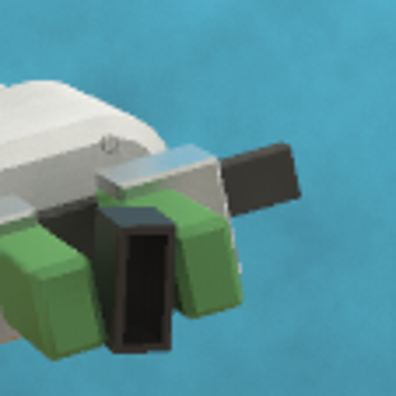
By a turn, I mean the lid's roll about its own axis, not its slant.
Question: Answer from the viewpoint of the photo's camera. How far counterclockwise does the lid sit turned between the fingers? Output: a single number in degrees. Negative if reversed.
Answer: -14
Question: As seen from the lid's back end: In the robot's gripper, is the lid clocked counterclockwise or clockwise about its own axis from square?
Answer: Counterclockwise
